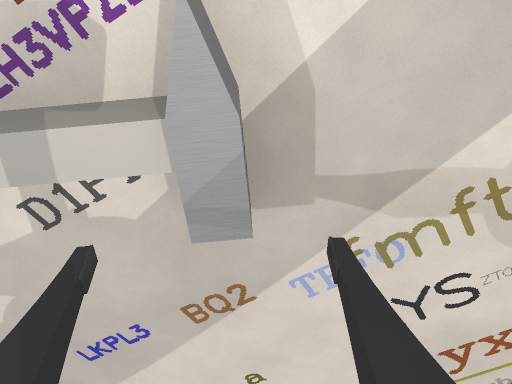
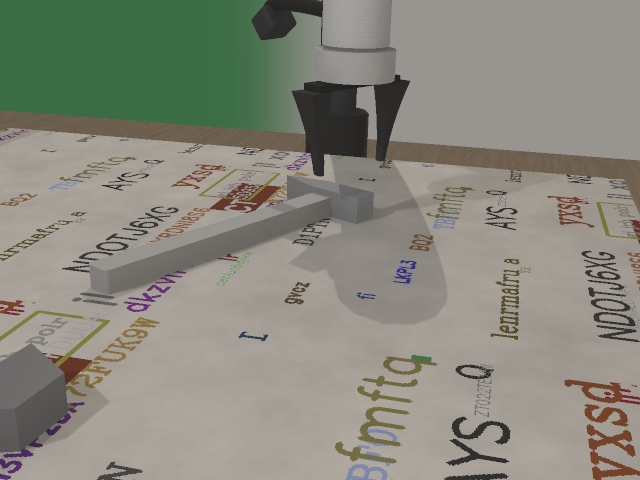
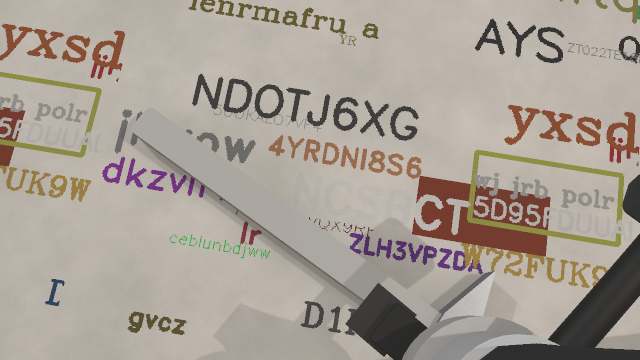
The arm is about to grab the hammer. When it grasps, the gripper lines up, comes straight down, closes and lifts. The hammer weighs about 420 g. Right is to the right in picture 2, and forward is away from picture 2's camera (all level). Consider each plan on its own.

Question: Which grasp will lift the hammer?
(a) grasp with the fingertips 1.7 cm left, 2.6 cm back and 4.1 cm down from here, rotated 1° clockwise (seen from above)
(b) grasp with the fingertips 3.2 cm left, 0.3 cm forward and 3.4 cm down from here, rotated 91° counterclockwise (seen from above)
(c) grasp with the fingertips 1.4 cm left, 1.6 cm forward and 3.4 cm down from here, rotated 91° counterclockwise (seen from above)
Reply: (b)

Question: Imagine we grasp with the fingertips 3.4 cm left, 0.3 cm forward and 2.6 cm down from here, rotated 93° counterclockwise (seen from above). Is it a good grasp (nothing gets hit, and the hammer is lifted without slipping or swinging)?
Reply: No

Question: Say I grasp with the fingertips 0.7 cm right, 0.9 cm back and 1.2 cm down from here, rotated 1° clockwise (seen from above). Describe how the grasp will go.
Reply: The fingers miss it, and close on air.

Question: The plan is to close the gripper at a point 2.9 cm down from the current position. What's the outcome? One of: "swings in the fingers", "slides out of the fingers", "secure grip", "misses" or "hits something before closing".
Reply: secure grip

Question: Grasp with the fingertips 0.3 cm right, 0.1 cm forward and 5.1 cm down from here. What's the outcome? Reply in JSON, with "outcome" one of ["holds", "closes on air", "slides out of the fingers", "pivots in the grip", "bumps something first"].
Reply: {"outcome": "bumps something first"}
